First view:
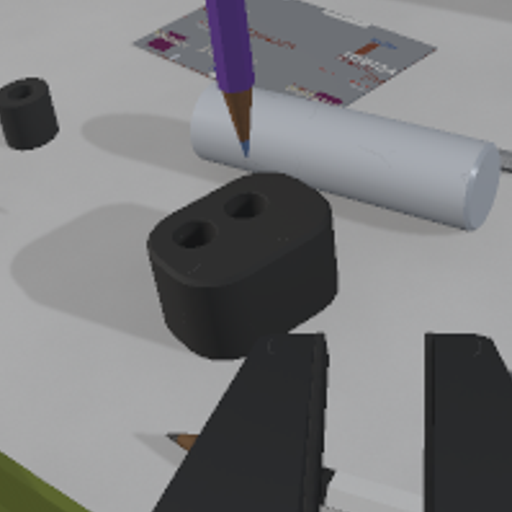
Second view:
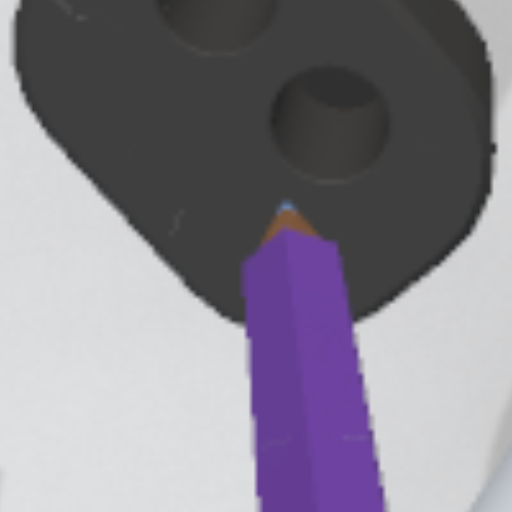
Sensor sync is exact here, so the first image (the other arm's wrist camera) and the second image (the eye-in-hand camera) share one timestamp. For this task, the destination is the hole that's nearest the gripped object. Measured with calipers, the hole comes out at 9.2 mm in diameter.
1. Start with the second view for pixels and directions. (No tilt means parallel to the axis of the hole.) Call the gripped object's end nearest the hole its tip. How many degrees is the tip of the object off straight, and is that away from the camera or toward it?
2°, away from the camera

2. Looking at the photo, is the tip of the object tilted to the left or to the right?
To the left.

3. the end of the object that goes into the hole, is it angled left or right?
left

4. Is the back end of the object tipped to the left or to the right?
right

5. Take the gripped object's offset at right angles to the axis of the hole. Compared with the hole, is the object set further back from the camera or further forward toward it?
Further back

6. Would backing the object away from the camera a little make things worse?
Yes

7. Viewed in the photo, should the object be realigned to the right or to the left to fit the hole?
Right

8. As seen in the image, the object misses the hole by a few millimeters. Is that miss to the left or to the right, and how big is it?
To the left, 1.9 mm
